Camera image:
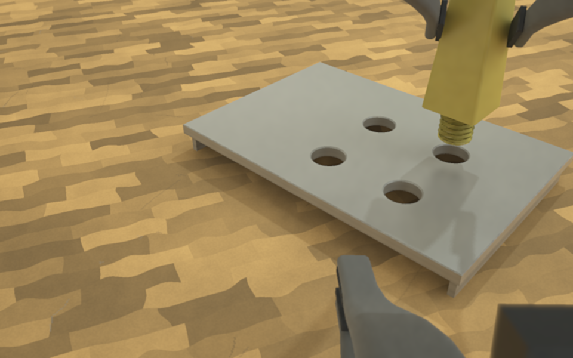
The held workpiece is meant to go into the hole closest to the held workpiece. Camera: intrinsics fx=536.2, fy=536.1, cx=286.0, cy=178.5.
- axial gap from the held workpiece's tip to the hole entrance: 11.3 mm
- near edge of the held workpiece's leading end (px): (452, 145)
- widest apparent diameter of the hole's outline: 36 px
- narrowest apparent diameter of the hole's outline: 18 px
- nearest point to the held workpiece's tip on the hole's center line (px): (455, 133)
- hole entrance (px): (451, 153)
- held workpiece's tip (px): (454, 137)
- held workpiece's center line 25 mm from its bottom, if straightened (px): (464, 88)
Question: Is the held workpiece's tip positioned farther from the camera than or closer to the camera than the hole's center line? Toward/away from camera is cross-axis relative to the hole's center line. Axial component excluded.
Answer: closer
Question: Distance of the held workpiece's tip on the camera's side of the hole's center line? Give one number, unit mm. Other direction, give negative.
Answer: 4.0
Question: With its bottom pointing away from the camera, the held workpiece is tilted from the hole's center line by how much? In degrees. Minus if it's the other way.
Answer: 0
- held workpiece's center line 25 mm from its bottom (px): (464, 88)
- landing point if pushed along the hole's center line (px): (450, 157)
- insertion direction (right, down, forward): [0.00, 0.81, 0.58]
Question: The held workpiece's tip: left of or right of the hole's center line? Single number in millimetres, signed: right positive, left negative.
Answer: -0.1
